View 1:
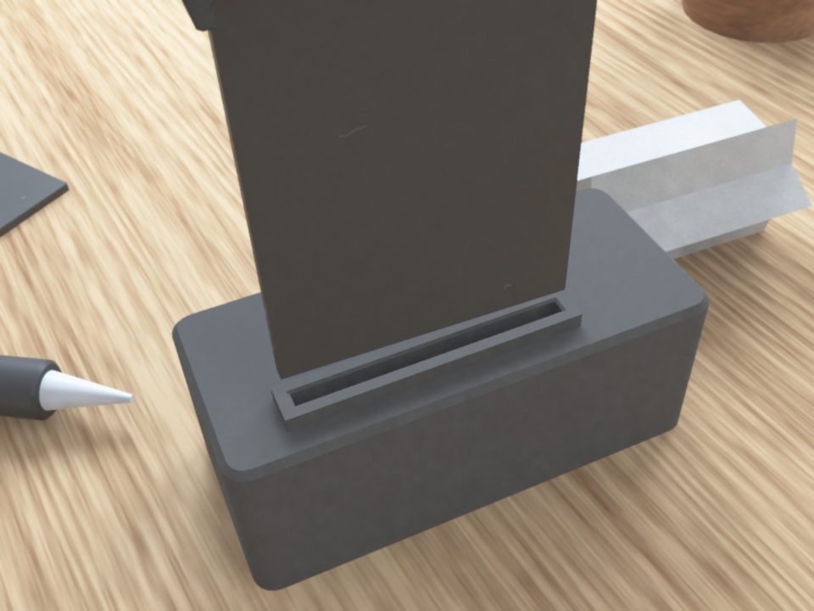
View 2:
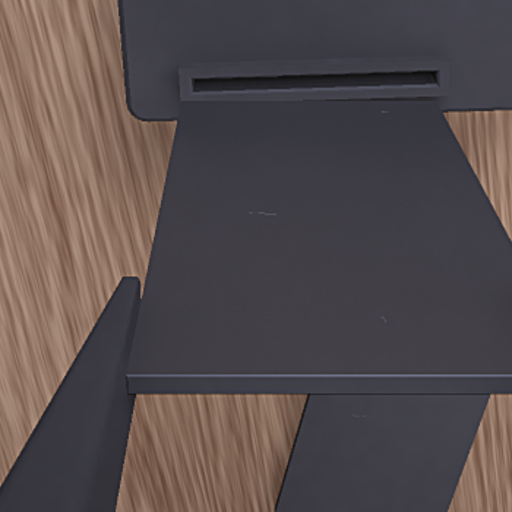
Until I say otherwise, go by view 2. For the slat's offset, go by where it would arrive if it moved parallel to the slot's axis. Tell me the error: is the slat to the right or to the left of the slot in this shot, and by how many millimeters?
To the left, 2.5 millimeters

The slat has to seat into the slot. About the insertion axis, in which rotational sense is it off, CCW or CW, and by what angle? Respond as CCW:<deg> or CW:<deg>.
CW:2

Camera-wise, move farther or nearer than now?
Nearer

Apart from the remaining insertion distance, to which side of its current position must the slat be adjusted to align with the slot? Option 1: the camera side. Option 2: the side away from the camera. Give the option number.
1
